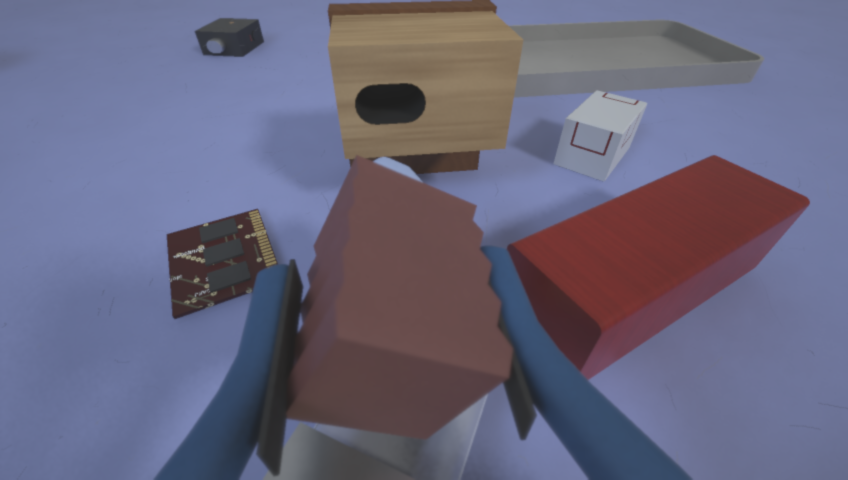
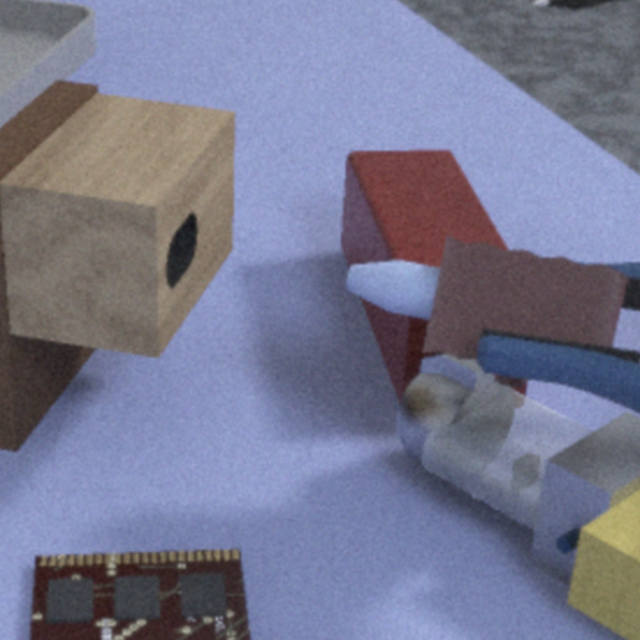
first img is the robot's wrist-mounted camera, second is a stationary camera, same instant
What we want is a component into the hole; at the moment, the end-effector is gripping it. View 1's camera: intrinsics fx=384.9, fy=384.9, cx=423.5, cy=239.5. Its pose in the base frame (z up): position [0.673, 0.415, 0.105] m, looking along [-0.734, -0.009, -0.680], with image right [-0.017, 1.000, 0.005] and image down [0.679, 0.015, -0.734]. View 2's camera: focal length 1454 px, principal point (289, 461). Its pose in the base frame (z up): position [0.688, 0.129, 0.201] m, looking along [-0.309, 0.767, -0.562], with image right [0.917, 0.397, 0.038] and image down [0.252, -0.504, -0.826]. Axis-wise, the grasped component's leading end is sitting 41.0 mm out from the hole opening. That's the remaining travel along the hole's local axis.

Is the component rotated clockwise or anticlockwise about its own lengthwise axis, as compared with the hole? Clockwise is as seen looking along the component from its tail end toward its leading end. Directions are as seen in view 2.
clockwise
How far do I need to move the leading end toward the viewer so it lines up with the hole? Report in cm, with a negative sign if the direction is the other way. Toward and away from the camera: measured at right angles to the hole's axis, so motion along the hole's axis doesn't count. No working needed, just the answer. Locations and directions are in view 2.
-0.23
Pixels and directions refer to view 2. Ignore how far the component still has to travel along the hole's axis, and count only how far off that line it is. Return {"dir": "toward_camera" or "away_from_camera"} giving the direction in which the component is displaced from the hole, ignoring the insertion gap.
{"dir": "toward_camera"}
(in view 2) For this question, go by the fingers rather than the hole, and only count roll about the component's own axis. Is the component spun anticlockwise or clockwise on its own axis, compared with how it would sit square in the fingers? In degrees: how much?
28 degrees clockwise
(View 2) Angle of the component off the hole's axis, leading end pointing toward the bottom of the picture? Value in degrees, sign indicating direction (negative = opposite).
-2
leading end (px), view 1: (393, 170)
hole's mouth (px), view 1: (390, 104)
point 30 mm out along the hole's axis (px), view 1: (398, 150)
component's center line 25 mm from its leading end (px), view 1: (392, 237)
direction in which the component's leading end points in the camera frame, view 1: [-0.05, -0.68, 0.73]
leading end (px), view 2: (353, 278)
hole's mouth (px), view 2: (182, 250)
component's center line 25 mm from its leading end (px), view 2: (461, 299)
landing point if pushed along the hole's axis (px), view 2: (179, 251)
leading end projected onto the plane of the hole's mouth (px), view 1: (383, 102)
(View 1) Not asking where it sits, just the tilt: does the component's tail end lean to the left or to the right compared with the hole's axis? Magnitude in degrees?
5 degrees left
